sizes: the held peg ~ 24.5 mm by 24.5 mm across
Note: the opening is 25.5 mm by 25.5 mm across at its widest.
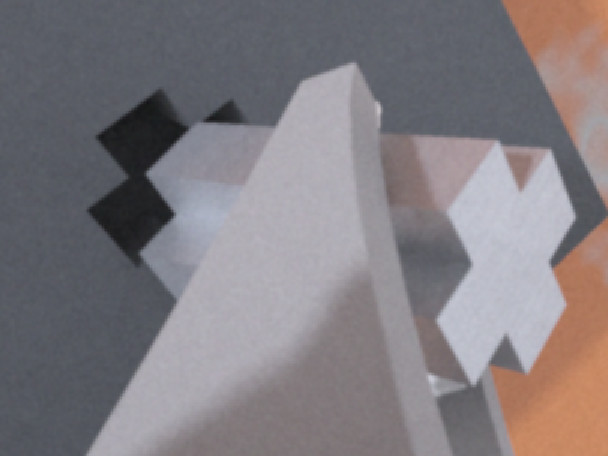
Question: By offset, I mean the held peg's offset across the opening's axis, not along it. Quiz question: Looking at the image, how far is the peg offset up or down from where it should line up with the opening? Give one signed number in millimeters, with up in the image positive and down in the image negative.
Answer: -3 mm
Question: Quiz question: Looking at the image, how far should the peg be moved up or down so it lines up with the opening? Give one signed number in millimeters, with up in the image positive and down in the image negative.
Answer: +3 mm
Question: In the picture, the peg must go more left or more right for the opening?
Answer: More left
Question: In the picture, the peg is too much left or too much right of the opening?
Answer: Too much right
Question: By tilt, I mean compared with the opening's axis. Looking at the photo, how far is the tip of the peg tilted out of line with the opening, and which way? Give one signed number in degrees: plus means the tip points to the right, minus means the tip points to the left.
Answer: -21°
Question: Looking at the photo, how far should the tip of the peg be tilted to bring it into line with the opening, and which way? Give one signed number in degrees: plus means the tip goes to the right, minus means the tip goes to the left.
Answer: 21°
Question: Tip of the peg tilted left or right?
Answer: Left
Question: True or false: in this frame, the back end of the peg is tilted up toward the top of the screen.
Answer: True
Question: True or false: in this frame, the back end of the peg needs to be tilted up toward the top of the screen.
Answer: False
